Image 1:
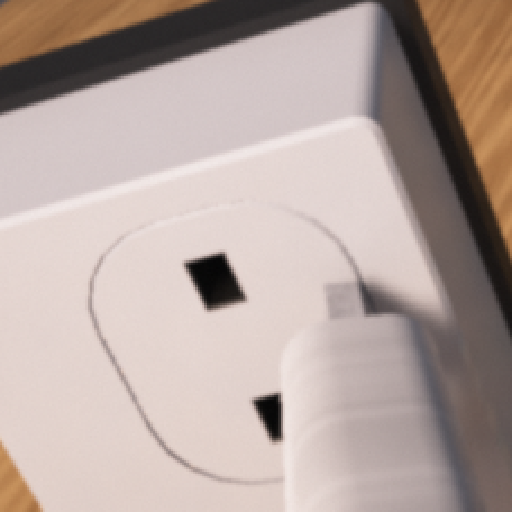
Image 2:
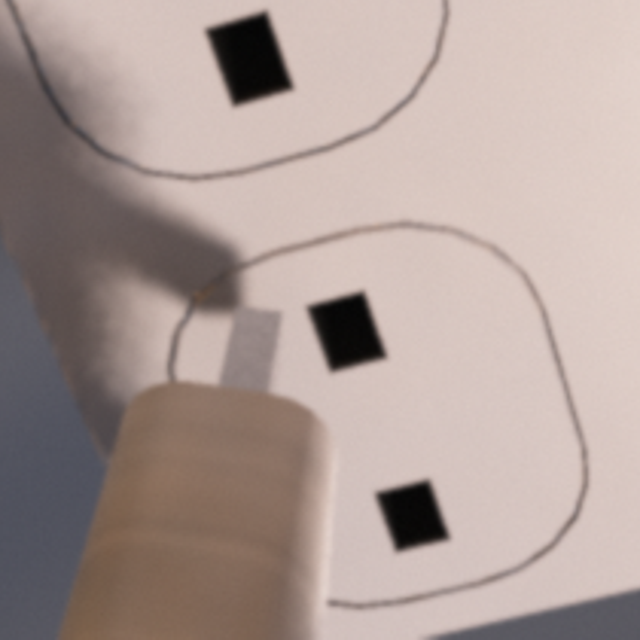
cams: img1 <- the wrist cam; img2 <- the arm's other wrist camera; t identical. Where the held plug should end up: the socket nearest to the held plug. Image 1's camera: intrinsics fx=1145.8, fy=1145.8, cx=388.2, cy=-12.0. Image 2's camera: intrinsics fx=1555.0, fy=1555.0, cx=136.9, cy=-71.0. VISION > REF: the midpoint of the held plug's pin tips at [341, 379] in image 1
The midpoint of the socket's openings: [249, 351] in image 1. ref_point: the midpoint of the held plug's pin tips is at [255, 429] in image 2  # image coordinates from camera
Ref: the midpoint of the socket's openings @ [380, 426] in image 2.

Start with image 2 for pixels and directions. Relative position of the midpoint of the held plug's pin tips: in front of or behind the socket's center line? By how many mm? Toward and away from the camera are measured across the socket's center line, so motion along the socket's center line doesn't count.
3.4 mm in front
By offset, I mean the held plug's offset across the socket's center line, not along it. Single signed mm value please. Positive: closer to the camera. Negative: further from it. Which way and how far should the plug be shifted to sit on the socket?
-3.4
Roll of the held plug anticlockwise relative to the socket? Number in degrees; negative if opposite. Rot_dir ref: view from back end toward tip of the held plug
-19.4
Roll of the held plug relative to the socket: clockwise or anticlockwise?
clockwise
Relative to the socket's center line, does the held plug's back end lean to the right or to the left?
left
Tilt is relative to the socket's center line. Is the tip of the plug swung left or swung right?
It's swung right.
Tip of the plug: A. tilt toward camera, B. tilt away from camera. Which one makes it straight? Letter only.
B
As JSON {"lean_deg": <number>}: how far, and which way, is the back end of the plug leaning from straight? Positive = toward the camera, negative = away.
{"lean_deg": -2.4}
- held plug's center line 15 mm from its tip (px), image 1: [356, 466]
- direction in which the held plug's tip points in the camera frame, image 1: [-0.15, -0.32, 0.93]
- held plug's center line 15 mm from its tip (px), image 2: [229, 564]
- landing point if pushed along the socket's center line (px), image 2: [253, 409]
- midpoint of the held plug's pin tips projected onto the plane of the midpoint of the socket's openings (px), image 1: [342, 364]
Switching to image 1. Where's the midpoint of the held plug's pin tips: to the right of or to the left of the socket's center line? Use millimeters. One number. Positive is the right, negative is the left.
11.7
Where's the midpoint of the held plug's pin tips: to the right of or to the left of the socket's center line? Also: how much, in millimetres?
11.7 mm right
